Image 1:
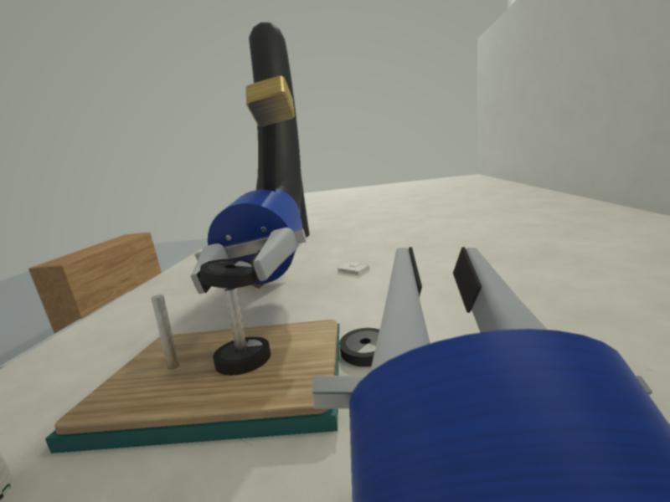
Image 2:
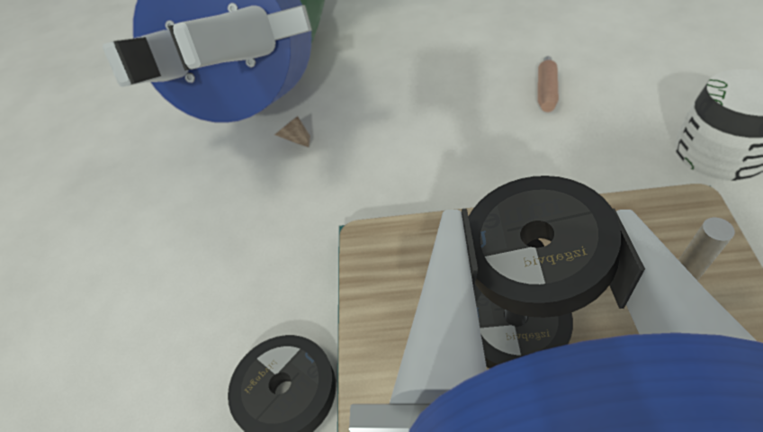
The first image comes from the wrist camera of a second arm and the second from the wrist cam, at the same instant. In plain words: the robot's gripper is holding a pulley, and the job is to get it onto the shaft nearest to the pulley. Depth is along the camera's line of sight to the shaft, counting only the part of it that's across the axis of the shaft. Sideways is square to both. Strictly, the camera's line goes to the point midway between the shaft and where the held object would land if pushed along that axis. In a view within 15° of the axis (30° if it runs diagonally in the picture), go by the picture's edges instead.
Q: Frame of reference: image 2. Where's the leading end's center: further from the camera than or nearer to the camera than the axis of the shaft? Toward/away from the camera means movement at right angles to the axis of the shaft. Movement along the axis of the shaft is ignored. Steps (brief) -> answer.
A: Image 2: leading end at (539, 251), shaft at (530, 248)
Image 1: leading end at (230, 278), shaft at (230, 288)
Let g be the gap along the axis, d the offset away from image 2's camera, and s the offset to the right in image 2
s ≈ 2.8 mm
In image 2 it looks -0.5 mm out along the axis: 0.55 g + 0.84 d - 0.01 s = -0.5
In image 1 it looks 7.8 mm out along the axis: 0.97 g - 0.18 d + 0.18 s = 7.8
Solving: g = 6.6 mm, d = -4.9 mm
=> nearer
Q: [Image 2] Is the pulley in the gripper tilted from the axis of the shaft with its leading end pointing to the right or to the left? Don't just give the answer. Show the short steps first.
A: Leading end at (539, 251)
10 mm back along its center line: (536, 233)
If it were straight, that would be at (544, 233)
The difference has a component of 7.4 px to the left
At about 3.68 px/mm, that's 7.4 / 3.68 = 2.0 mm
Its back end leans asin(2.0 / 10) = 12° that way, so its leading end points to the right
=> right
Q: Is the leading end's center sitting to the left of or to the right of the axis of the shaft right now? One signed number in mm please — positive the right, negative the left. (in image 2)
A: +2.8
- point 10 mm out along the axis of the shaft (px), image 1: (227, 276)
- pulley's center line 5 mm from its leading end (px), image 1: (230, 272)
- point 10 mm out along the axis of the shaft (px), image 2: (534, 230)
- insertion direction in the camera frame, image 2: [0.12, 0.59, 0.80]
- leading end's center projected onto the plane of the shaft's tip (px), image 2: (537, 263)
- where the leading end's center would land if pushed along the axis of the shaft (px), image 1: (231, 286)
